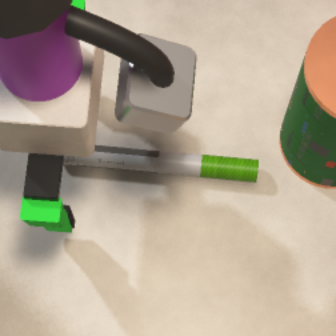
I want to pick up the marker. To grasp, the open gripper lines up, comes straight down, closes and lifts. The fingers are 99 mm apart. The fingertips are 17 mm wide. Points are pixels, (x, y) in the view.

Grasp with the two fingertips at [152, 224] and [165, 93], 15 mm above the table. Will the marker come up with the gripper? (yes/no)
no
